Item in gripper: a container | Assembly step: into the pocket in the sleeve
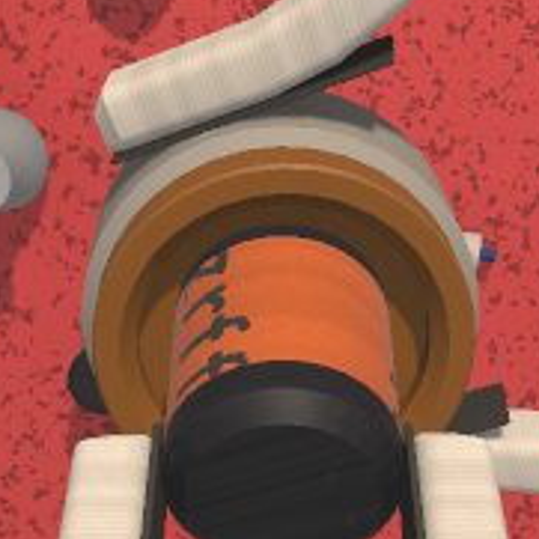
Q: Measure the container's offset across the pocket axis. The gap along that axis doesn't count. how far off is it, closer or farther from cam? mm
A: closer, 6 mm
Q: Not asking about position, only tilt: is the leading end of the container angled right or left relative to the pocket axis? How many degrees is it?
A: 3.6° right
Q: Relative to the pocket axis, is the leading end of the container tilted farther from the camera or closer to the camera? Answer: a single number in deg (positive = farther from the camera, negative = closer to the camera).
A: -11.1
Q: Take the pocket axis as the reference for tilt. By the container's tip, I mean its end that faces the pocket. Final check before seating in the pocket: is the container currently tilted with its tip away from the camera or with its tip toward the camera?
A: It is tilted with its tip 11.1° toward the camera.
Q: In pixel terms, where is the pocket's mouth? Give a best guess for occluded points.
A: (285, 353)
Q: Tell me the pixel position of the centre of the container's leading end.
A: (282, 303)
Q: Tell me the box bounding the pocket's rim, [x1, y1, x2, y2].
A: [136, 210, 432, 480]
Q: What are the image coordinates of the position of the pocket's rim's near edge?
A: (269, 211)
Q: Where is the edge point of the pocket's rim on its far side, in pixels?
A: (299, 479)
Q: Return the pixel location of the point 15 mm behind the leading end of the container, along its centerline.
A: (282, 400)
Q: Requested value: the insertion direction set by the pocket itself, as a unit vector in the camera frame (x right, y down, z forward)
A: [-0.06, -0.54, 0.84]
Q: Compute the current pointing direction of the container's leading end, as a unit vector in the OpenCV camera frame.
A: [-0.01, -0.69, 0.72]
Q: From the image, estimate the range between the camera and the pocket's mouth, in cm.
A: 13.1 cm
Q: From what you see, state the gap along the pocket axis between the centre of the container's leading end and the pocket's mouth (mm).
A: 2
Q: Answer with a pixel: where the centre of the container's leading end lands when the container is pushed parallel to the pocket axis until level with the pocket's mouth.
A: (281, 295)
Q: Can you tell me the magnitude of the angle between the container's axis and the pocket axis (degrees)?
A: 11.7
